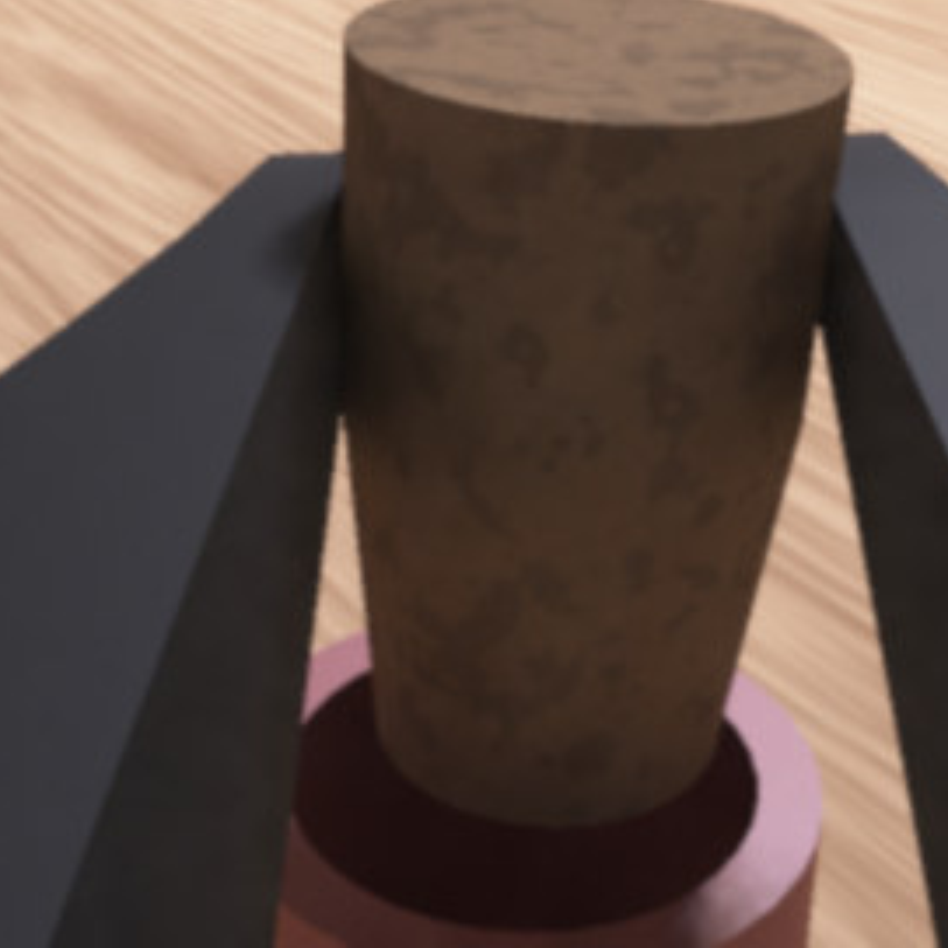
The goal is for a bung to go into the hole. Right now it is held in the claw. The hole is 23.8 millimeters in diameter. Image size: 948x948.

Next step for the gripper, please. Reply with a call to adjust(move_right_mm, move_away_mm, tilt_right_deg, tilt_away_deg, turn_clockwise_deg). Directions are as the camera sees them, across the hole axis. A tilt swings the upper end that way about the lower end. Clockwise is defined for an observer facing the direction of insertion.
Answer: adjust(-1.0, -4.3, 0, 0, 0)
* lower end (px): (548, 716)
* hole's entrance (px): (525, 768)
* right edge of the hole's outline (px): (758, 782)
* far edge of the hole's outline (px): (536, 638)
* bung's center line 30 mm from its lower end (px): (590, 174)
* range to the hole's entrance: 11.1 cm

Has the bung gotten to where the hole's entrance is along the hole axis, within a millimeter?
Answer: yes
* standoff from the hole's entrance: 0.1 mm
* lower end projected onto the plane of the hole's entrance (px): (548, 719)
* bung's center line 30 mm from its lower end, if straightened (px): (590, 174)
